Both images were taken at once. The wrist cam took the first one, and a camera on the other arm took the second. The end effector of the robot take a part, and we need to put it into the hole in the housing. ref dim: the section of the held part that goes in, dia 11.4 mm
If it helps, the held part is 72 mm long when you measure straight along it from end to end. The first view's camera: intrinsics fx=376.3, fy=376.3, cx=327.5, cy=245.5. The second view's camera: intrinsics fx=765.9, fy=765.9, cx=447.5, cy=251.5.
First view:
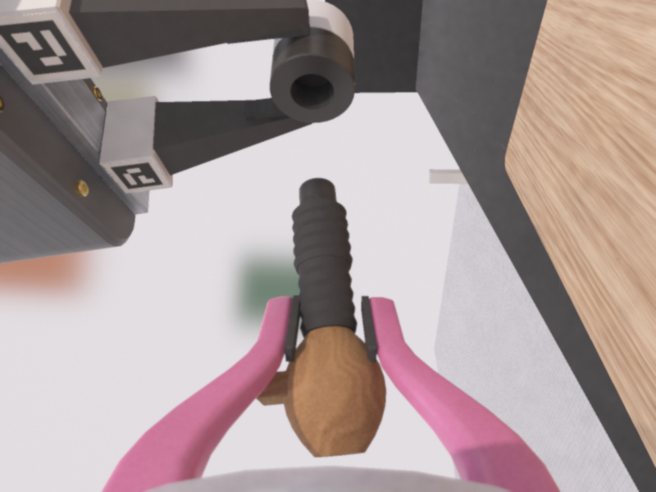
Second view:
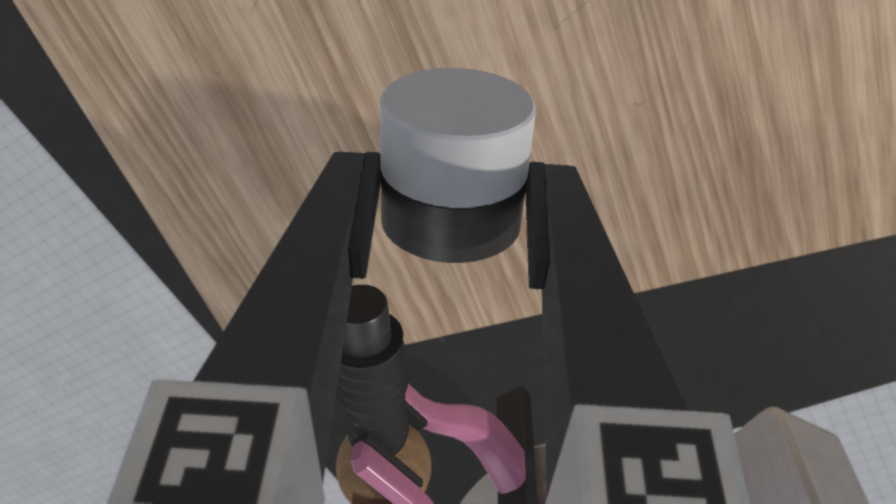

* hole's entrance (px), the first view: (312, 92)
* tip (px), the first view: (317, 189)
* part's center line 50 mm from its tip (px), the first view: (330, 351)
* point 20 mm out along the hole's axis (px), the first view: (310, 145)
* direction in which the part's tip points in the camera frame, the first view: [-0.08, -0.86, 0.51]
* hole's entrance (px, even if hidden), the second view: (451, 221)
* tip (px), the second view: (359, 303)
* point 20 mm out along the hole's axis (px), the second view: (446, 304)
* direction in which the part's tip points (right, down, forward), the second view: [-0.03, -0.74, -0.67]
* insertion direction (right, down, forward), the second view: [0.05, -0.79, -0.61]
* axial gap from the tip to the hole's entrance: 22.1 mm
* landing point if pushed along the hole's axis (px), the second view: (356, 211)
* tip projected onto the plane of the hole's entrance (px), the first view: (318, 134)
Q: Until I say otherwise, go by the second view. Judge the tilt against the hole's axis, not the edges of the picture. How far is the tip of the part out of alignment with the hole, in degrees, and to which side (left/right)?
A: 4 degrees, left
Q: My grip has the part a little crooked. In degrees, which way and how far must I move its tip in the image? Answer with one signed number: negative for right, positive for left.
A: -4°
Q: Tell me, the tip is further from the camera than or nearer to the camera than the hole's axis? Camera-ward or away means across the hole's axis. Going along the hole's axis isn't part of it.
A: further
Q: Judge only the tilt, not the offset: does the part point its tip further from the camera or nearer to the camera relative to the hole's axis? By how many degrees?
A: nearer, 5°
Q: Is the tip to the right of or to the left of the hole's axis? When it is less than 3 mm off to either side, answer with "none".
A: left
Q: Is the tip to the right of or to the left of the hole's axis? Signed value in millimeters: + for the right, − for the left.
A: -17.1
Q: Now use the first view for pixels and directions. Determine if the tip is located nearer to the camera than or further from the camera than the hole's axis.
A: further
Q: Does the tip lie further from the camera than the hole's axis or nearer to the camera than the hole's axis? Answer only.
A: further
